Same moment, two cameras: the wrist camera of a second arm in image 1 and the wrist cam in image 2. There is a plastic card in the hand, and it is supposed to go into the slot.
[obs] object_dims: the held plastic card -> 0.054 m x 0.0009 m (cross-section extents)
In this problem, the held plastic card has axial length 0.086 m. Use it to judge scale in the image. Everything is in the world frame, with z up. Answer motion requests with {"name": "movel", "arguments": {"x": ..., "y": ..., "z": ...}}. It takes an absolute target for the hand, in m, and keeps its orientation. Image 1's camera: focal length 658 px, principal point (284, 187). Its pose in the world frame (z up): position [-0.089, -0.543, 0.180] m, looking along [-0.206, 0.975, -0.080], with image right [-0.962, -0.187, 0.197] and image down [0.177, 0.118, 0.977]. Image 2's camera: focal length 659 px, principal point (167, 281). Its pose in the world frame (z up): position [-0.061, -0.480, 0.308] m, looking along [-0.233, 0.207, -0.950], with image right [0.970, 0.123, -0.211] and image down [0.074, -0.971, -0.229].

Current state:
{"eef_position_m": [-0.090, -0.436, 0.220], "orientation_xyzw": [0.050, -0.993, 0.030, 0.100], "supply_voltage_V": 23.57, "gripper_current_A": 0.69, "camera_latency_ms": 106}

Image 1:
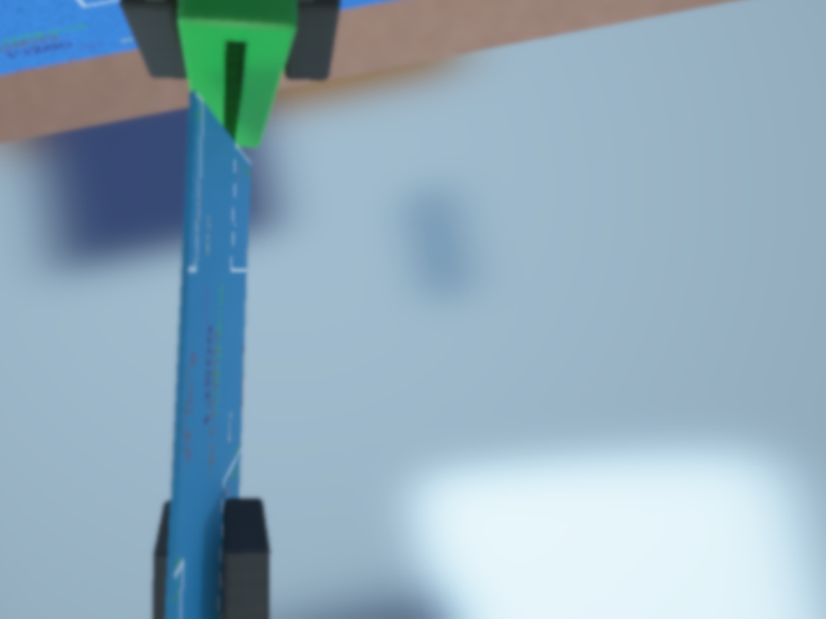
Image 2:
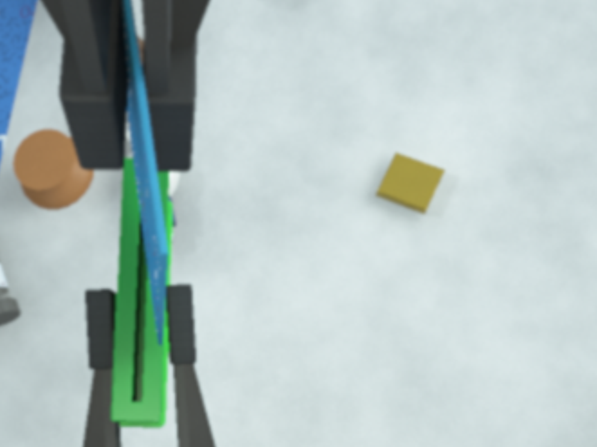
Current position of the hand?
[-0.090, -0.436, 0.220]
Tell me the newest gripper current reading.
0.69 A
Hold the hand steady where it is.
{"name": "movel", "arguments": {"x": -0.090, "y": -0.436, "z": 0.220}}
